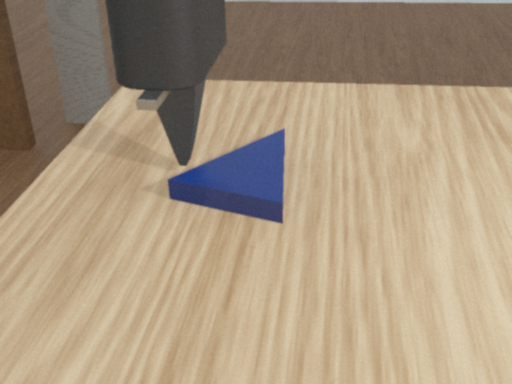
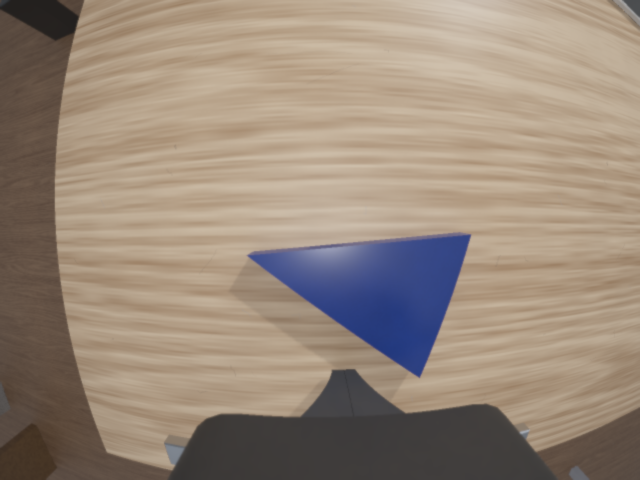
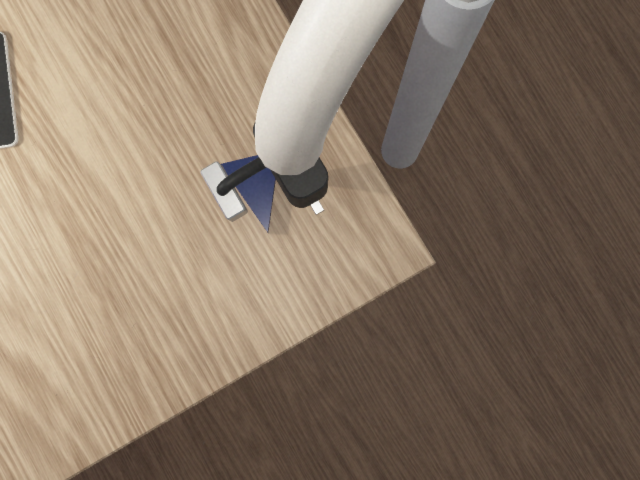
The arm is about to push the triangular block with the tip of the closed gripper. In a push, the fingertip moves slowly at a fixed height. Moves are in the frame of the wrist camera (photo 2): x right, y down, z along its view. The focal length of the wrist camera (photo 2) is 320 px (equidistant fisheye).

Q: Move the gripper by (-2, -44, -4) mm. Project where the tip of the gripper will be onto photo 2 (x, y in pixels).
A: (340, 293)

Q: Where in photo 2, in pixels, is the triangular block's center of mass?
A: (382, 290)

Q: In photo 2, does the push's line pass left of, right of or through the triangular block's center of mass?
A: Left of it

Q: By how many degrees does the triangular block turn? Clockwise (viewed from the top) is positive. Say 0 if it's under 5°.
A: 21
